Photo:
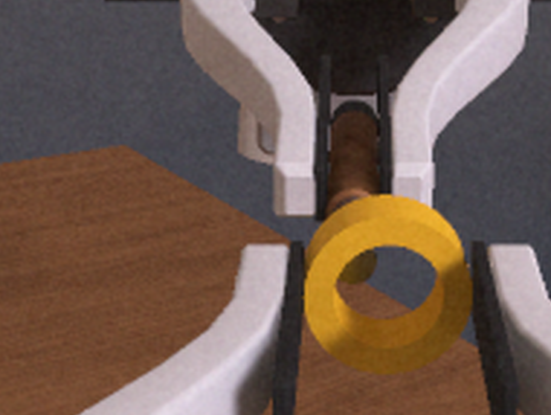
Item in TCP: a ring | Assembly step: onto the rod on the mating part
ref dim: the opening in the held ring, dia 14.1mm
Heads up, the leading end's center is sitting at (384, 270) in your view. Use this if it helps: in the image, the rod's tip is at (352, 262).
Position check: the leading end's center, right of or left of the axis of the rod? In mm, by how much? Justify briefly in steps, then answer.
Leading end at (384, 270), rod at (352, 262)
Gap along the axis ≈ 2.7 mm
Pushed straight on, it lands at (384, 262)
Its miss has a component of 31.4 px right
Scale that way ≈ 7.41 px/mm
Offset = 31.4 / 7.41 = 4.2 mm
Answer: 4.2 mm right

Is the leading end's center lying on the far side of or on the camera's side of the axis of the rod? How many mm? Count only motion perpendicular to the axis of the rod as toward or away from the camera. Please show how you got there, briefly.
Leading end at (384, 270), rod at (352, 262)
Gap along the axis ≈ 2.7 mm
Pushed straight on, it lands at (384, 262)
Its miss has a component of 1.1 px away from the camera
Scale that way ≈ 6.93 px/mm
Offset = 1.1 / 6.93 = 0.2 mm
Answer: 0.2 mm to the far side

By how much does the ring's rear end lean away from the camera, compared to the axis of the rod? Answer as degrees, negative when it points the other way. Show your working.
If it were straight, the ring would be seen about 22° from end-on
It's seen about 23° from end-on
Its rear end leans 23 - 22 = 1° away from the camera, so its leading end points towards the camera
Answer: 1
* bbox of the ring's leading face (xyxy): [304, 194, 464, 344]
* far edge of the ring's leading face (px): (385, 344)
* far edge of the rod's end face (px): (353, 284)
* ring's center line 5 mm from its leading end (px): (386, 285)
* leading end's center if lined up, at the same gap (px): (352, 269)
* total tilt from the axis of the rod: 2 degrees
